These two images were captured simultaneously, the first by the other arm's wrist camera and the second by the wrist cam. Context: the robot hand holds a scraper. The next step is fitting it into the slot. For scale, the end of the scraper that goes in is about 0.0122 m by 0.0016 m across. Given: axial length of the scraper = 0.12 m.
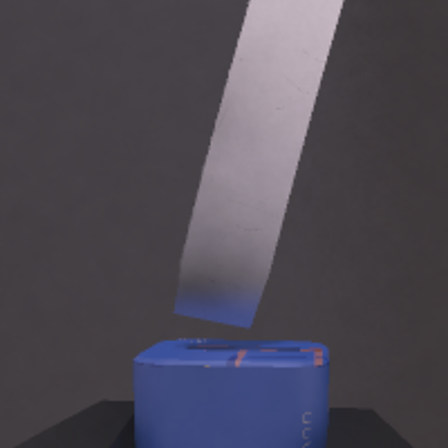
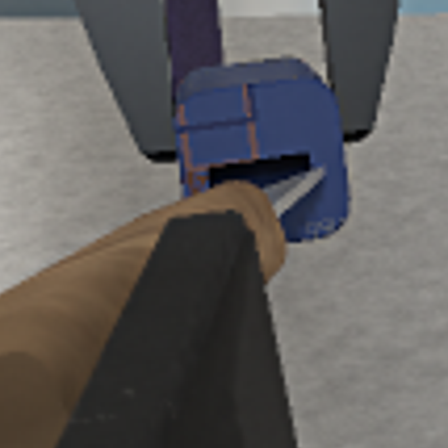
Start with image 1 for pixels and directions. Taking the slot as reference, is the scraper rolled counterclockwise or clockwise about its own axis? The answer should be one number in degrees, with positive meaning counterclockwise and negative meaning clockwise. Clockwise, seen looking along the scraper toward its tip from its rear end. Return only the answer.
15
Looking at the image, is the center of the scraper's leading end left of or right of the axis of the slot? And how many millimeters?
left, 4.3 mm
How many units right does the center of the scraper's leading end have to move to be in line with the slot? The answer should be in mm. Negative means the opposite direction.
4.3
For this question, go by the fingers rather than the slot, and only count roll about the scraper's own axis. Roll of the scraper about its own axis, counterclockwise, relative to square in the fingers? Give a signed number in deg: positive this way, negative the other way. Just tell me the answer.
15
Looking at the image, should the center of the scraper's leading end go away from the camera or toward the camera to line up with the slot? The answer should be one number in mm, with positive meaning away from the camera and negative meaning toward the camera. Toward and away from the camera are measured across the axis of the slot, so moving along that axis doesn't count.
-1.2
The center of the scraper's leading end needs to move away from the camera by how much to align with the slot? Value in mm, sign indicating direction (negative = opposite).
-1.2
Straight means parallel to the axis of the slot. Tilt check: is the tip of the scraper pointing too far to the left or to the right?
left
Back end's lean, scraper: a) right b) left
a
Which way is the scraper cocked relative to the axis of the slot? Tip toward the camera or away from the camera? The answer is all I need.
away
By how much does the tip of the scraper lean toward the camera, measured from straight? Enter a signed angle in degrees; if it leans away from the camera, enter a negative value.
-6°
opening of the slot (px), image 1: [242, 348]
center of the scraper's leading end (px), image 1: [211, 320]
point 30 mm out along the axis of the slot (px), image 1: [247, 129]
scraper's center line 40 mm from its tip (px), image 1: [285, 36]
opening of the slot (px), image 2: [260, 175]
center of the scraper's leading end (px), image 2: [291, 180]
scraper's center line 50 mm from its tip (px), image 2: [216, 238]
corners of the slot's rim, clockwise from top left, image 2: [206, 166], [309, 151], [313, 184], [210, 199]
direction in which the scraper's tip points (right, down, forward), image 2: [0.00, -0.08, 1.00]
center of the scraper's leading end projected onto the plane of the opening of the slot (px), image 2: [289, 176]
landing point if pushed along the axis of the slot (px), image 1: [211, 347]
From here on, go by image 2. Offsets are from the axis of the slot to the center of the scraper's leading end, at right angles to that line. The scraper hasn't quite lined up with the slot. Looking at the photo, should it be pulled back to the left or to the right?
It should be pulled back to the left.
